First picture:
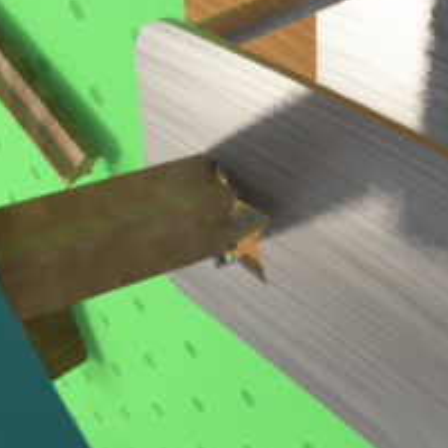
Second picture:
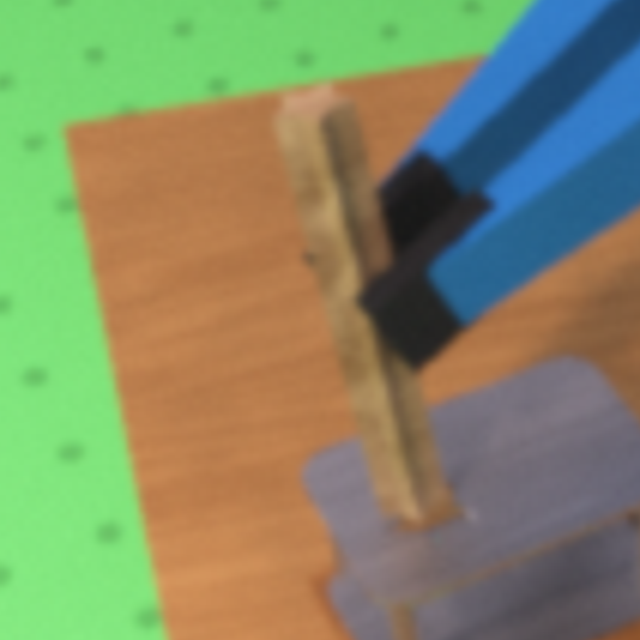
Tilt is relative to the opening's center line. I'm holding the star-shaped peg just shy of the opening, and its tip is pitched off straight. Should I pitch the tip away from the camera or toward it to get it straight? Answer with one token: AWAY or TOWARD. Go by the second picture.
AWAY
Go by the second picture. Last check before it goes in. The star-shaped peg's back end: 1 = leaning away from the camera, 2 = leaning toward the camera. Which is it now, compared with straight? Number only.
1
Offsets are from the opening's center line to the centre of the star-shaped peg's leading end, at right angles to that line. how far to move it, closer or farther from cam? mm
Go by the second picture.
closer, 2.0 mm
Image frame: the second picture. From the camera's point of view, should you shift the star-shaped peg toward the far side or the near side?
The near side
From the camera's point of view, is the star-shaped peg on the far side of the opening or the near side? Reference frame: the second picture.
The far side
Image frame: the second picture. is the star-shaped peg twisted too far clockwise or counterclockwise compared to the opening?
counterclockwise
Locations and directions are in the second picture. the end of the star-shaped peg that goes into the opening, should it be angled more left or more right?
left
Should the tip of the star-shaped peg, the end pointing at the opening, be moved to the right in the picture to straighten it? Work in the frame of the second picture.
No
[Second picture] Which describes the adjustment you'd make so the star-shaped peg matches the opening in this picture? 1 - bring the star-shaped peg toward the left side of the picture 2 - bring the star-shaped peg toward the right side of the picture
2
